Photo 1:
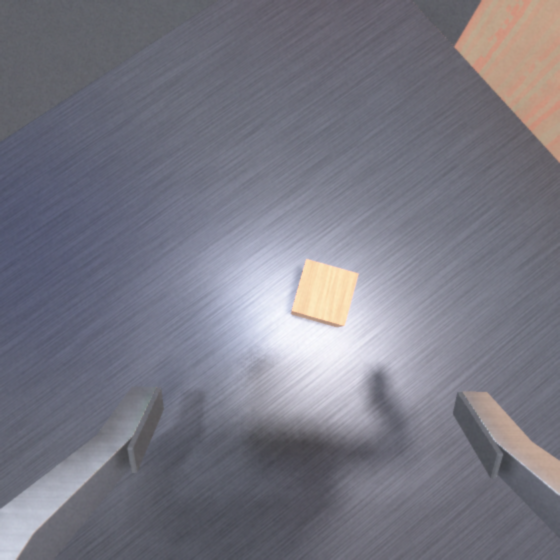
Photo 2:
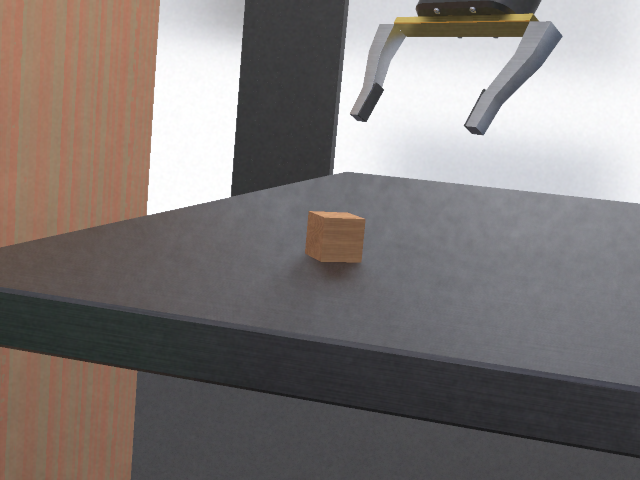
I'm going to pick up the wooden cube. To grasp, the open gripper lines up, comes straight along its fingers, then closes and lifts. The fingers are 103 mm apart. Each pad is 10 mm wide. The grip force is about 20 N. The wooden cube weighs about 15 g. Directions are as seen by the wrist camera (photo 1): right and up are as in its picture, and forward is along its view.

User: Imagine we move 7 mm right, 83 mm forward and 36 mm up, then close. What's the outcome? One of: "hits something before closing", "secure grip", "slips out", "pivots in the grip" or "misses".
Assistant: secure grip

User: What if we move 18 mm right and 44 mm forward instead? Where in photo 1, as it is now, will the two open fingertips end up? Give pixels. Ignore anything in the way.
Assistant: [230, 369] and [451, 372]

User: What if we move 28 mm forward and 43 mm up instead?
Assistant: [182, 278] and [425, 281]

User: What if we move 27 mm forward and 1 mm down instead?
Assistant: [182, 380] and [425, 383]
